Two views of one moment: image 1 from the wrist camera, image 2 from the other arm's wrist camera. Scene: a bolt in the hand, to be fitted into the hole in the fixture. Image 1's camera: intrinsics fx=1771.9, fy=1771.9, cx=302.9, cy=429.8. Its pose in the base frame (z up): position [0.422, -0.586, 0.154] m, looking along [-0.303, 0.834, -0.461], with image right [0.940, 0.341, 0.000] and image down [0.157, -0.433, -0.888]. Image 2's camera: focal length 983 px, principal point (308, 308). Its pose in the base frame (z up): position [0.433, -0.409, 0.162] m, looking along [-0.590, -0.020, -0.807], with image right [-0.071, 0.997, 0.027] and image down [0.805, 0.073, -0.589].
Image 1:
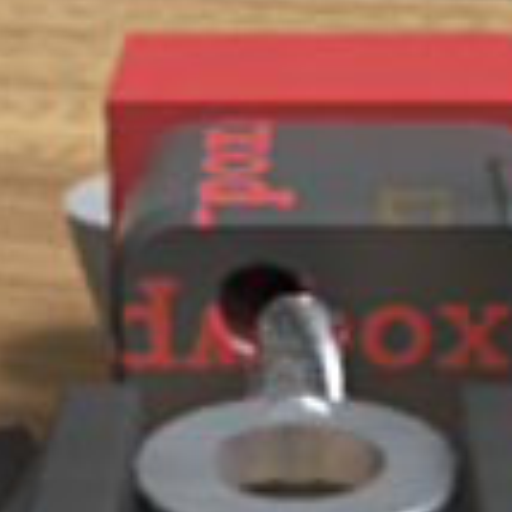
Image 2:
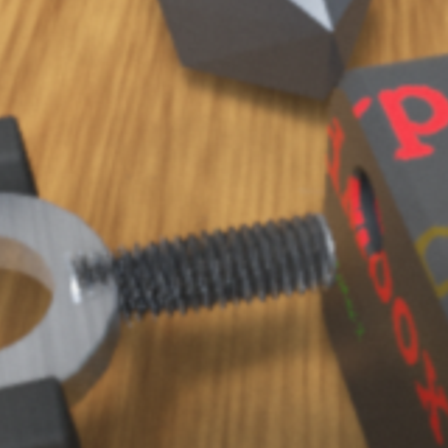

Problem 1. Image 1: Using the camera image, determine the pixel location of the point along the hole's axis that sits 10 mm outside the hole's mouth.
(260, 343)

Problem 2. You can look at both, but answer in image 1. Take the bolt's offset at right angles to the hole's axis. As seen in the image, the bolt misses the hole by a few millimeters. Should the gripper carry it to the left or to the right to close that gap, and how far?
To the left, 4 mm

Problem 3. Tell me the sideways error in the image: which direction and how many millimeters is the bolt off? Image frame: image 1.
Right, 4 mm

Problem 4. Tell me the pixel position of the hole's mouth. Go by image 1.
(262, 308)

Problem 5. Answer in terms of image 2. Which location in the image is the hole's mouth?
(366, 213)

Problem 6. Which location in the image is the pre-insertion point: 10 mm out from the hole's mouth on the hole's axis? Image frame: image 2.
(289, 229)

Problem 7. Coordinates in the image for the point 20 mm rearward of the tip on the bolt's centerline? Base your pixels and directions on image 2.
(161, 278)

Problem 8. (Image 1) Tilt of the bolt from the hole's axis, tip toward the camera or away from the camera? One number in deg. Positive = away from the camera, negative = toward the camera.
3

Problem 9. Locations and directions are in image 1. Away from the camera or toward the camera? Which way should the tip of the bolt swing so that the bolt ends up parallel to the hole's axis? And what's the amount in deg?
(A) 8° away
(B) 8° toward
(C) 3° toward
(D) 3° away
C

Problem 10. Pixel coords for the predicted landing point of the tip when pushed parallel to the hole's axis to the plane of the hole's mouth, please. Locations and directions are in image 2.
(376, 240)

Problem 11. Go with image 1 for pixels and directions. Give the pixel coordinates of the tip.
(298, 333)

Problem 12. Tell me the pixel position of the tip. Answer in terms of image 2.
(324, 250)

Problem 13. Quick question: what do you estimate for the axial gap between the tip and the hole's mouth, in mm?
7

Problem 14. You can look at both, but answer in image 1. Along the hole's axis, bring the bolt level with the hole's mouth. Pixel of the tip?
(298, 310)

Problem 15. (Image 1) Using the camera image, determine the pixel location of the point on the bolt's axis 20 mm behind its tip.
(297, 402)
